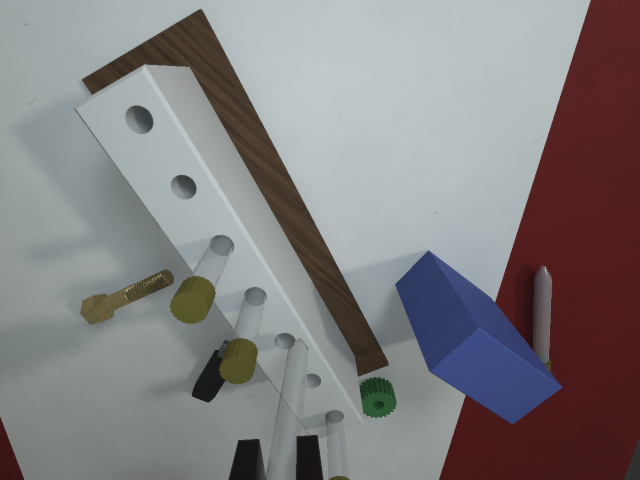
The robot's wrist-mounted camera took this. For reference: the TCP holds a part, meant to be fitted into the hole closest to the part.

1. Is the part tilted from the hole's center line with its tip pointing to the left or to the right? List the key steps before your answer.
Tip at (300, 340)
50 mm back along its center line: (288, 428)
If it were straight, that would be at (295, 434)
The difference has a component of 8.0 px to the left
At about 2.91 px/mm, that's 8.0 / 2.91 = 2.7 mm
Its rear end leans asin(2.7 / 50) = 3° that way, so its tip points to the right
Answer: right

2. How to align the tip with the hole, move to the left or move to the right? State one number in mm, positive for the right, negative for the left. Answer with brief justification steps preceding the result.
Tip at (300, 340), hole at (285, 341)
Gap along the axis ≈ 3.4 mm
Pushed straight in, it lands at (300, 335)
Its miss has a component of 14.8 px to the right
Scale that way ≈ 2.09 px/mm
Offset = 14.8 / 2.09 = 7.1 mm
Answer: -7.1

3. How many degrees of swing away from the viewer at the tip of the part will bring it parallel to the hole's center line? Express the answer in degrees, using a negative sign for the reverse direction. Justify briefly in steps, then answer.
If it were straight, the part would be seen about 39° from end-on
It's seen about 36° from end-on
Its rear end leans 39 - 36 = 3° toward the viewer, so its tip points away from the viewer
Answer: -3

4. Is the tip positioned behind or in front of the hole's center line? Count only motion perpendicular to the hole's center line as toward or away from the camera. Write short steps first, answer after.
Tip at (300, 340), hole at (285, 341)
Gap along the axis ≈ 3.4 mm
Pushed straight in, it lands at (300, 335)
Its miss has a component of 6.9 px toward the viewer
Scale that way ≈ 1.68 px/mm
Offset = 6.9 / 1.68 = 4.1 mm
Answer: in front
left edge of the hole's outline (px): (274, 340)
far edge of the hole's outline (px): (284, 349)
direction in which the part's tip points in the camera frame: [0.03, -0.35, 0.94]
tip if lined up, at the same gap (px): (284, 346)
